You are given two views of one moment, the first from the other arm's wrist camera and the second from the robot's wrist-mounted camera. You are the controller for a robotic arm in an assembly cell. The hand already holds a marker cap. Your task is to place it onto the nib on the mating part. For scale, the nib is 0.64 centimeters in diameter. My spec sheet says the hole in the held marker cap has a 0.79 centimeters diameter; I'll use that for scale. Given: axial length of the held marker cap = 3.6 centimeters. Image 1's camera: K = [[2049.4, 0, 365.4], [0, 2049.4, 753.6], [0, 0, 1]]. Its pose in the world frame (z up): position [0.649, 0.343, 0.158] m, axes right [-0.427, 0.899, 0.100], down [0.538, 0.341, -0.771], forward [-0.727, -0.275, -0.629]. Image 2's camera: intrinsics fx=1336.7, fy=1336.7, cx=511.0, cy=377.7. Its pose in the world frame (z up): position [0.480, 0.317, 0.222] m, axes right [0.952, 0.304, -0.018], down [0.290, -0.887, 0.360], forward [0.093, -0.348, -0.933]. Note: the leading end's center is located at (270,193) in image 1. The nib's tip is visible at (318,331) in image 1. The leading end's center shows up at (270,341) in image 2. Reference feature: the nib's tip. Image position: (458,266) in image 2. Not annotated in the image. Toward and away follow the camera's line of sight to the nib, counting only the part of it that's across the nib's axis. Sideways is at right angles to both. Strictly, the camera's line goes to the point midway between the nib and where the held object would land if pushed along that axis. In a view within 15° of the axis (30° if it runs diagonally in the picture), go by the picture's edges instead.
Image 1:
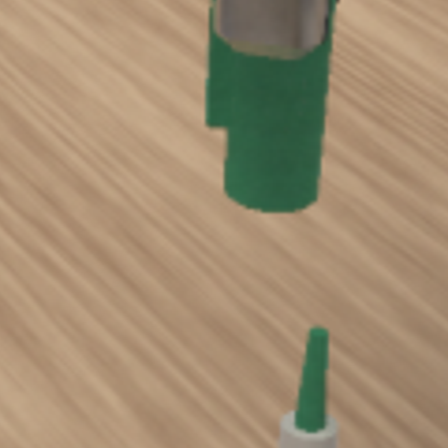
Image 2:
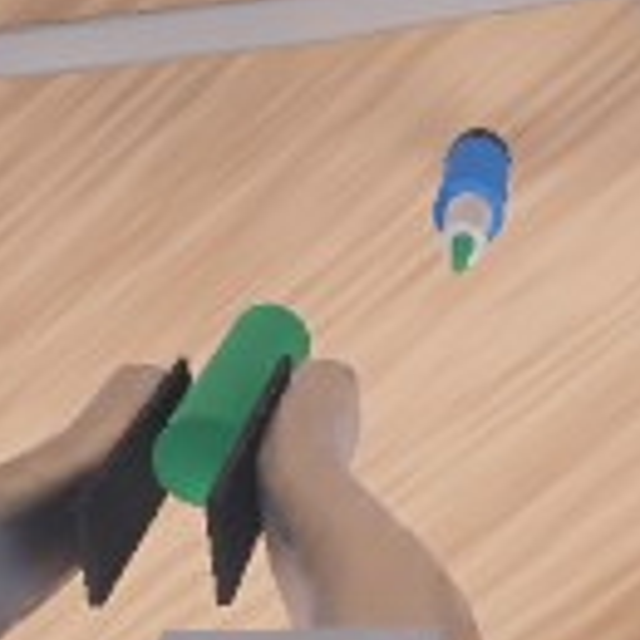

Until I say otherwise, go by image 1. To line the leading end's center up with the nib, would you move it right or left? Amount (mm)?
Right, 6.0 mm

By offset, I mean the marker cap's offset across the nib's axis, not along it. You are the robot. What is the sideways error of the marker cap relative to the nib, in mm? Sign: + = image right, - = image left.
-6.0 mm

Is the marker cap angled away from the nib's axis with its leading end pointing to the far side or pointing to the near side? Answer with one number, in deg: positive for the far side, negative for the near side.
0.0

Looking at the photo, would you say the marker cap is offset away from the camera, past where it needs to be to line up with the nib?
Yes

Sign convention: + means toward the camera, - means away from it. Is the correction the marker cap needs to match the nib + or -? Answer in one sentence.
The correction is +.
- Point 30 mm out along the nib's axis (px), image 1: (348,22)
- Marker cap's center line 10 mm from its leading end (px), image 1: (277,100)
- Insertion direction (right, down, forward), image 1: [-0.10, 0.77, 0.63]
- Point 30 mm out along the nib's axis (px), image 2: (442,349)
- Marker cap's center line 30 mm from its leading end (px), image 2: (216,438)
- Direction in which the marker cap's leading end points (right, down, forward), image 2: [0.02, -0.36, 0.93]
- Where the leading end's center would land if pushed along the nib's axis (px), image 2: (275,333)
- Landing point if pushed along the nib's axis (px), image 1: (268,218)
